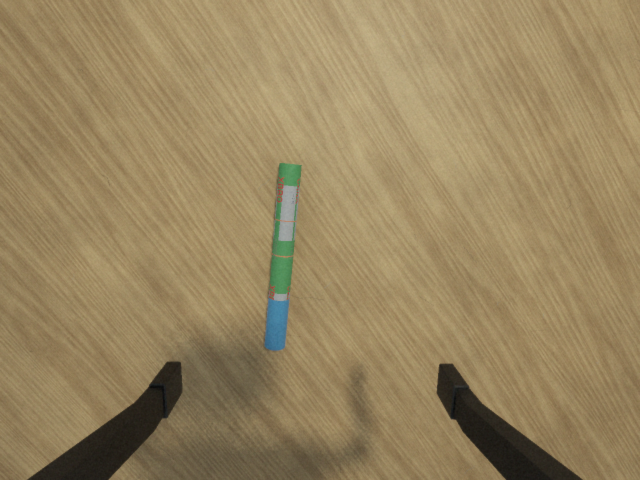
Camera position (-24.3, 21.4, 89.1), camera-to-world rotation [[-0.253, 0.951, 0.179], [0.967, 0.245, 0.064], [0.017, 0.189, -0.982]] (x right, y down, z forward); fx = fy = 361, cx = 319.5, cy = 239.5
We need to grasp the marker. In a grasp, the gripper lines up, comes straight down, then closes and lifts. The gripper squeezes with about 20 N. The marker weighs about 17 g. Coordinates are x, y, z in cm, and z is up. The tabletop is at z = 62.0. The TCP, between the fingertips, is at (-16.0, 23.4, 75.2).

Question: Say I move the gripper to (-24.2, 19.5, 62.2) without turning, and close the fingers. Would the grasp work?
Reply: Yes
